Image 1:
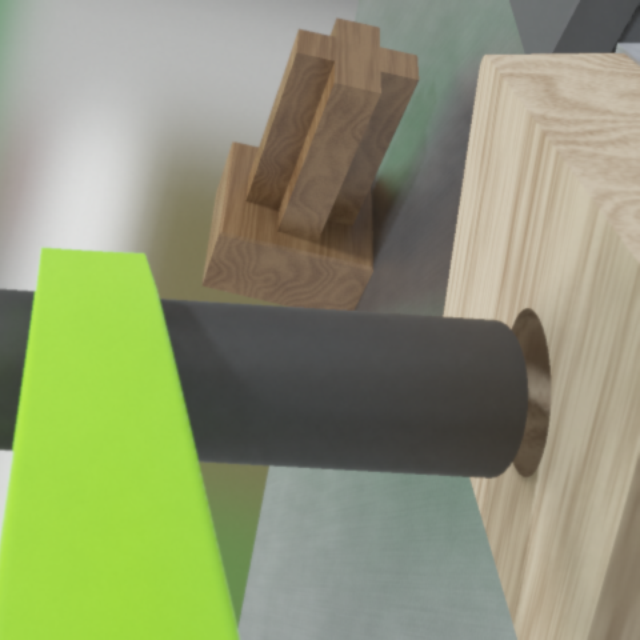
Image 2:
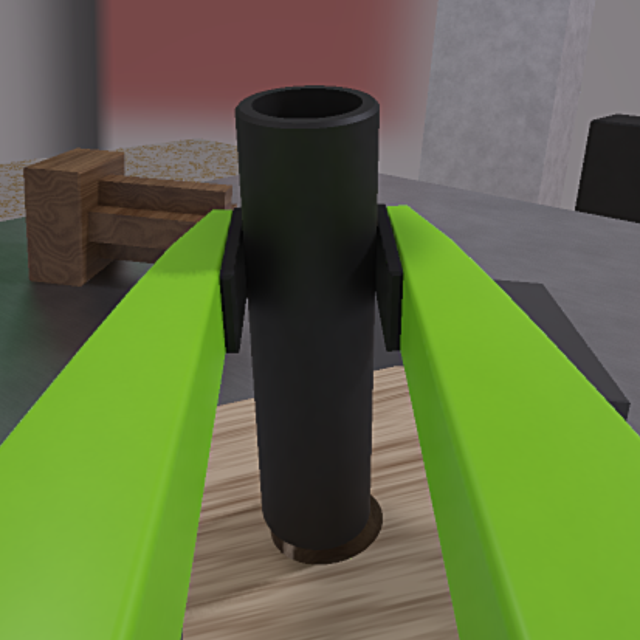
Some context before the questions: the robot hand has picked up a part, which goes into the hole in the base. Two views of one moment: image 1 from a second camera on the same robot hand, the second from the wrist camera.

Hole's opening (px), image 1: (524, 392)
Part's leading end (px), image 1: (489, 398)
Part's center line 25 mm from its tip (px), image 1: (315, 388)
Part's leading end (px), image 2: (315, 504)
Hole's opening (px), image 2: (326, 521)
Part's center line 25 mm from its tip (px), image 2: (313, 409)
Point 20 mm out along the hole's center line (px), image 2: (310, 440)
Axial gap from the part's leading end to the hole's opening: 4.5 mm
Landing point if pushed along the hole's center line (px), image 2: (319, 521)
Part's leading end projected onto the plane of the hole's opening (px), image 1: (522, 399)
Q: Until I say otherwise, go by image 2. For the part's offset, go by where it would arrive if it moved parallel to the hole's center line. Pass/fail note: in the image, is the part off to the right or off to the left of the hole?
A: Off to the left
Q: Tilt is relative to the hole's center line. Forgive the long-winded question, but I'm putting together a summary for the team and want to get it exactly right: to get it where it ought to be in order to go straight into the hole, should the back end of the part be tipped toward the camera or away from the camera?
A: Away
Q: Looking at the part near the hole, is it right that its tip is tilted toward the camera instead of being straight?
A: No
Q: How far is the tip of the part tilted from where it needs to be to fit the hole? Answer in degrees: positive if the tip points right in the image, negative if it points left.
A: -8°
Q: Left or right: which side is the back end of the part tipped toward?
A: Right
